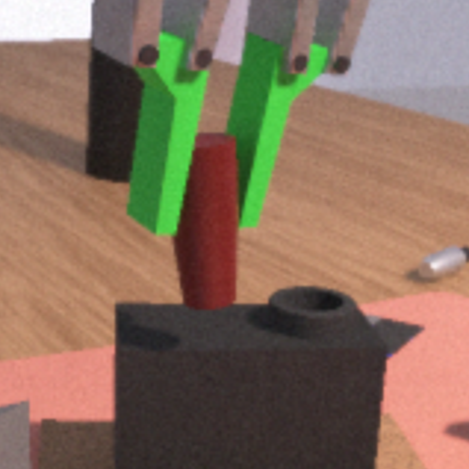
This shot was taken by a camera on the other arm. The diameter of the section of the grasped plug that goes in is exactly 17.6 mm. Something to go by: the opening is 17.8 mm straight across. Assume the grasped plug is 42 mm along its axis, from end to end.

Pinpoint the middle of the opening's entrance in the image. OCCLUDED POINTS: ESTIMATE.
(312, 300)

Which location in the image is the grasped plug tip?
(209, 300)

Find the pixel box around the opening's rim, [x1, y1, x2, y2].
[281, 289, 343, 311]

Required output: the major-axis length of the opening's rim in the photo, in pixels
62

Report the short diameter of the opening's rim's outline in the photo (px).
21

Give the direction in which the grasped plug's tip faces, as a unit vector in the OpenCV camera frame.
[0.05, 0.98, 0.17]

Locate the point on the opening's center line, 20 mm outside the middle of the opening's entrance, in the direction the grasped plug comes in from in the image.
(317, 233)

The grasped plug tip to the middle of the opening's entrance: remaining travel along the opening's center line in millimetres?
8 mm

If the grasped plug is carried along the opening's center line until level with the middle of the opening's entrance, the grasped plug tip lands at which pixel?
(208, 328)

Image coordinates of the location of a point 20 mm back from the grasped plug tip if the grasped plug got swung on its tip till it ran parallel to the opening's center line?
(212, 226)

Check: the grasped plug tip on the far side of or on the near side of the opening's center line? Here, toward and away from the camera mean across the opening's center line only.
near side

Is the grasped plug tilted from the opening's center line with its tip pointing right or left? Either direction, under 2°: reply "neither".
right

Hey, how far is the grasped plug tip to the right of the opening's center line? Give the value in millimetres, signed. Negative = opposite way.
-28

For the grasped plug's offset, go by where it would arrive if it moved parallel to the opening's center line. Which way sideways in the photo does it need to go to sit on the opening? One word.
right
